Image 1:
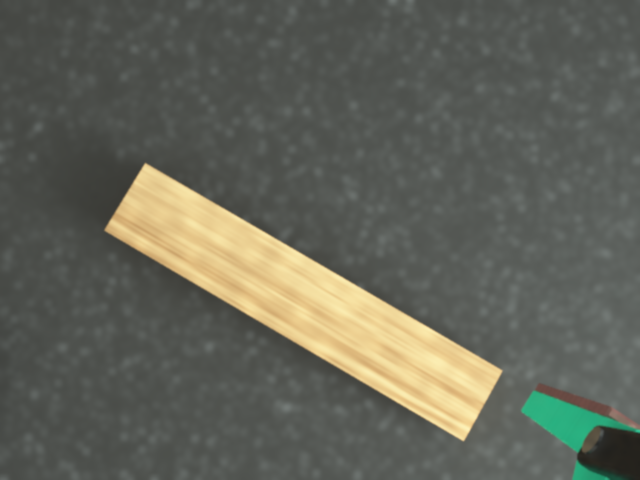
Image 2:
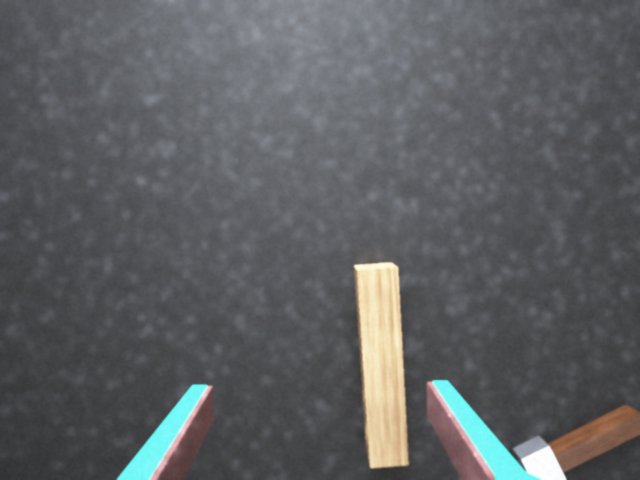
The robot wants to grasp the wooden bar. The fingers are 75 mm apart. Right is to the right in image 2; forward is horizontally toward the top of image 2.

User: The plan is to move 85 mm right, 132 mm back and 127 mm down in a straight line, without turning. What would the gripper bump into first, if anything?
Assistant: Nothing
